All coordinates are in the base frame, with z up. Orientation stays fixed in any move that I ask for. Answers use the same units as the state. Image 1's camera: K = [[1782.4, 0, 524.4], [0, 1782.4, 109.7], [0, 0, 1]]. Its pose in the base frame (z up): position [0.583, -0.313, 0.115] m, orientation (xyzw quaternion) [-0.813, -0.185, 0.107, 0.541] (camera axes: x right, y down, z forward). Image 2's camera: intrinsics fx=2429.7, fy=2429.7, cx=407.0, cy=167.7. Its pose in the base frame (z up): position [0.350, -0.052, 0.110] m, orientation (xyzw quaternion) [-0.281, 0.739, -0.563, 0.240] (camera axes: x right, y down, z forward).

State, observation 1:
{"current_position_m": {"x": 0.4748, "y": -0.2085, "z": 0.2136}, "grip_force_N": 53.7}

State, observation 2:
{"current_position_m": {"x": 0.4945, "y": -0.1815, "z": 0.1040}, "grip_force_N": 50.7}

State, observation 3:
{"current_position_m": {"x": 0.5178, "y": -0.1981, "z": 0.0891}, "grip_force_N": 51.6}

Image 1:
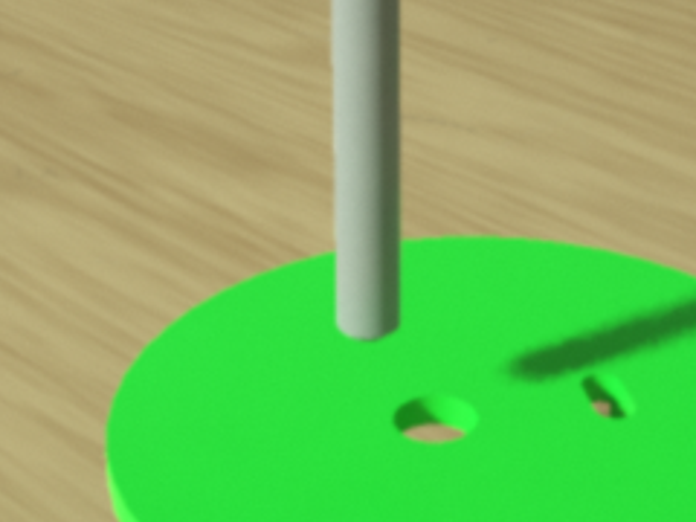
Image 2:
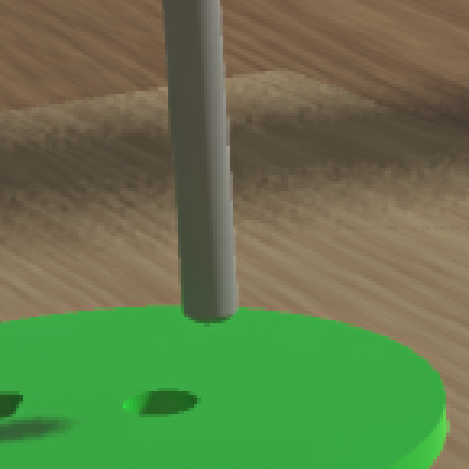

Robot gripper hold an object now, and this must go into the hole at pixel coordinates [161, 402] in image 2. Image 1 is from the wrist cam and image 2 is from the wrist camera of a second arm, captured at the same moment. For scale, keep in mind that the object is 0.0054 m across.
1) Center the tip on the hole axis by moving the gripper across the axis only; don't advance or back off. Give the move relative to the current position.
{"x": 0.0049, "y": 0.0028, "z": 0.0000}
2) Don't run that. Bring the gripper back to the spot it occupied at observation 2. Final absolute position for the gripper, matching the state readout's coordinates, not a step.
{"x": 0.4945, "y": -0.1815, "z": 0.1040}
